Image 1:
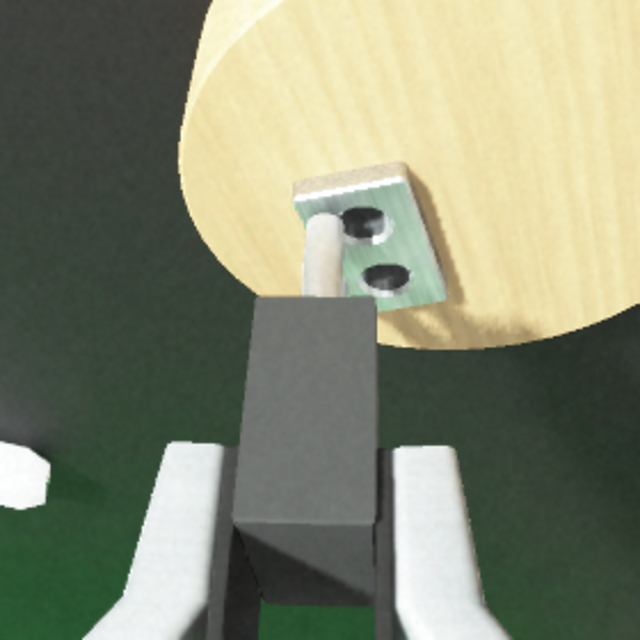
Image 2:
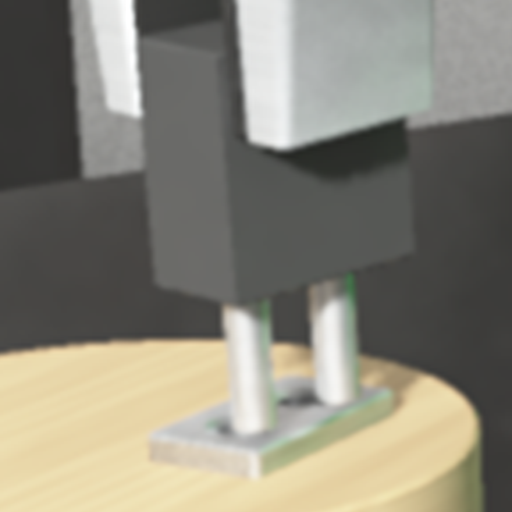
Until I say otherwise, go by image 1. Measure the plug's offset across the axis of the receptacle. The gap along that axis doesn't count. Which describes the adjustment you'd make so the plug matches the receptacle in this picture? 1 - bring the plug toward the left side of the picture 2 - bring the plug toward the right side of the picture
2

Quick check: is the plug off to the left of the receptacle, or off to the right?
It's off to the left.

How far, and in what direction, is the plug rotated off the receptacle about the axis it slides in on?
14 degrees clockwise

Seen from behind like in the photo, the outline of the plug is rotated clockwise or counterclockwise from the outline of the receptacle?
clockwise

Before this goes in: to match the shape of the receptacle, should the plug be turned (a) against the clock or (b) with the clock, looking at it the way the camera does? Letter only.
a

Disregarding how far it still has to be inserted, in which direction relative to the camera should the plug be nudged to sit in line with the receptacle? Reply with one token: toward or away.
away

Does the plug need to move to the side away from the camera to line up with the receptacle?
Yes

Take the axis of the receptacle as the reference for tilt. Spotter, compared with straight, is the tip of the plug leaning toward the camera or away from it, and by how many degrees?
Away from the camera, 2°
